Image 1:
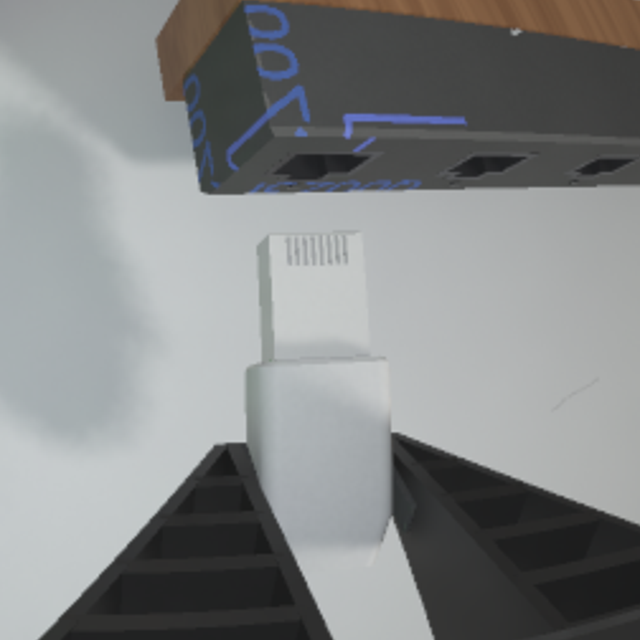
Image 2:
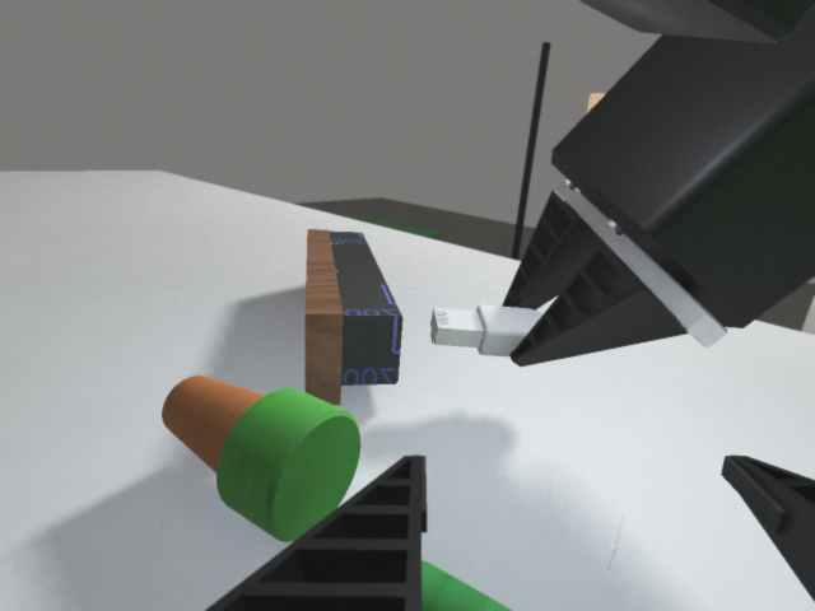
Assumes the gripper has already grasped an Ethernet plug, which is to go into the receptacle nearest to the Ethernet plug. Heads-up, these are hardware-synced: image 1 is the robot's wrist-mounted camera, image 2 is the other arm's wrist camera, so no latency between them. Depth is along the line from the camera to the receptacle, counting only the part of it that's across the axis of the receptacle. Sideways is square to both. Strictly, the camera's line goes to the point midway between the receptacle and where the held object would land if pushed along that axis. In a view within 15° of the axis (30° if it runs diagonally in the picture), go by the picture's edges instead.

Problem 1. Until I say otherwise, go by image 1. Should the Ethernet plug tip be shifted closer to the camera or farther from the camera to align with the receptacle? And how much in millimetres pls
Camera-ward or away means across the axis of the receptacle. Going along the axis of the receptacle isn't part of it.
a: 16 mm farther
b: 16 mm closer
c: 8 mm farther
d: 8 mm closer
c
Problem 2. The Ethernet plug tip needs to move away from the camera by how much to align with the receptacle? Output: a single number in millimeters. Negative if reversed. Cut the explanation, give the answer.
8
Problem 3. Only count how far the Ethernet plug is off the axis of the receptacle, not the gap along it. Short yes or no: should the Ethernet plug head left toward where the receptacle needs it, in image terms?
No
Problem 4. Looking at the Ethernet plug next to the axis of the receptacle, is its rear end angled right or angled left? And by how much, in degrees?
6° left
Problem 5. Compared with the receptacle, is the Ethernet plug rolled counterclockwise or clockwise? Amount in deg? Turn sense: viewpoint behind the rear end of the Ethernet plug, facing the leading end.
13° counterclockwise
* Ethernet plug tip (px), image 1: x=308, y=238
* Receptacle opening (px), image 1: x=322, y=164
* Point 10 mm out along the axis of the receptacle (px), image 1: x=336, y=235
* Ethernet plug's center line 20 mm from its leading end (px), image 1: x=316, y=403
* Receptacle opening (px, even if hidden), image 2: x=394, y=330
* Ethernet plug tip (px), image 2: x=433, y=325
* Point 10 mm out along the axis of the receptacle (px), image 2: x=423, y=330
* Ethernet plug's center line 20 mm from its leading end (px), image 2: x=493, y=330
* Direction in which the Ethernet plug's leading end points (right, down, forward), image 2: [-0.99, -0.08, -0.13]
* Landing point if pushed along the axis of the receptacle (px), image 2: x=399, y=325
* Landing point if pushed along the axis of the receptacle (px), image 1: x=292, y=151
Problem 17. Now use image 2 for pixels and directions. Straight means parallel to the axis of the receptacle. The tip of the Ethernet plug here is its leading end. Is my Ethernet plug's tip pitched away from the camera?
Yes.
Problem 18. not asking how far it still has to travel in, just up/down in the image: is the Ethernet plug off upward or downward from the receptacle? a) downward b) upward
b
